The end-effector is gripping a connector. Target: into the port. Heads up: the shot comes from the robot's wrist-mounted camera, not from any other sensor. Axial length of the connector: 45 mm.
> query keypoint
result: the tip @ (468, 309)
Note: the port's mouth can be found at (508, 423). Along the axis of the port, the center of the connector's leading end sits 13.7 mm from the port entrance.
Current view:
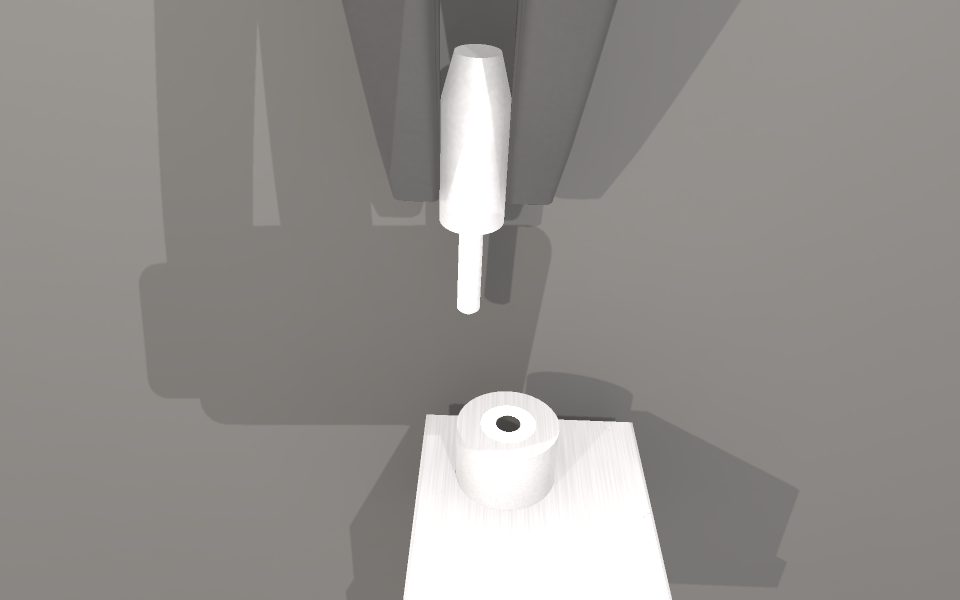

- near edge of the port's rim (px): (508, 432)
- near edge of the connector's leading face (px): (467, 314)
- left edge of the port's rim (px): (495, 423)
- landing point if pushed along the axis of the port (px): (466, 371)
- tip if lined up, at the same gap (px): (512, 358)

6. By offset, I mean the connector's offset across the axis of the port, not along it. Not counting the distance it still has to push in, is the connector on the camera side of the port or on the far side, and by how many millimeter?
On the far side, 14.0 mm.

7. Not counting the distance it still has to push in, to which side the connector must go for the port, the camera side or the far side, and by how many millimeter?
To the camera side, 14.0 mm.

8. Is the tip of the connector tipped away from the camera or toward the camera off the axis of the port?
away

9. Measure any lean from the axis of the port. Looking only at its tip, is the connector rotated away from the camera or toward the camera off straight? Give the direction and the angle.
Away from the camera, 2°

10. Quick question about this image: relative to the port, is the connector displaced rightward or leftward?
It's displaced leftward.

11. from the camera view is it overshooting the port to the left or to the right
to the left

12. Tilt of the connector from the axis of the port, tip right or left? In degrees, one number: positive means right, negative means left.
-1
